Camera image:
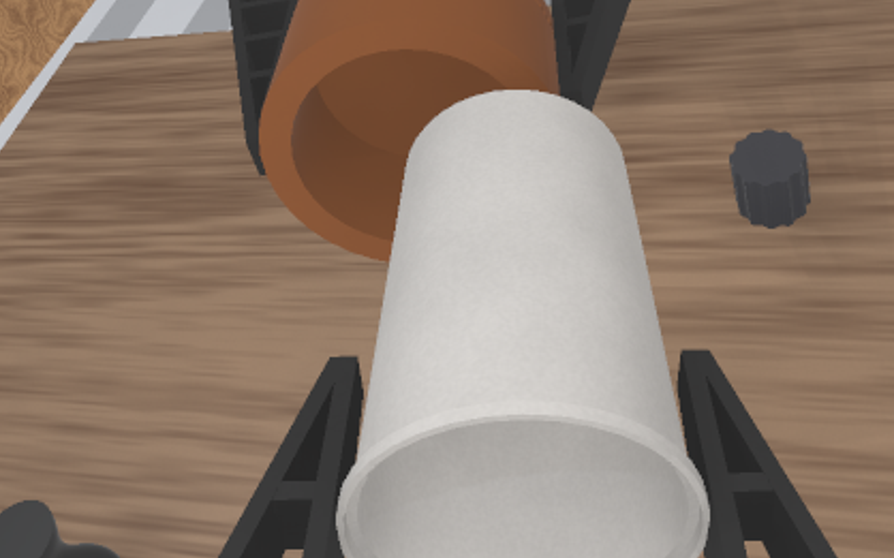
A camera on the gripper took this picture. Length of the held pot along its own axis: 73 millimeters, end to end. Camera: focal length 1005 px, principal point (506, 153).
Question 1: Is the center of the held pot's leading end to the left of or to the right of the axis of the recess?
Right
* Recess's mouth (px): (413, 153)
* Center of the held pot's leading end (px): (515, 181)
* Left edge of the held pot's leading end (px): (405, 176)
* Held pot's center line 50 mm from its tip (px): (520, 393)
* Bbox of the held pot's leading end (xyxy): [406, 89, 625, 261]
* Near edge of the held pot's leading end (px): (523, 89)
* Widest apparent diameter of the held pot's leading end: 220 px
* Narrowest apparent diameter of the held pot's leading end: 171 px
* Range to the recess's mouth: 19.5 cm
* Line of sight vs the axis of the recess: 38°
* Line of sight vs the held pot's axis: 39°
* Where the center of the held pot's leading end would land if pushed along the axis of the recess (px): (514, 157)
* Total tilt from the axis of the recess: 0°
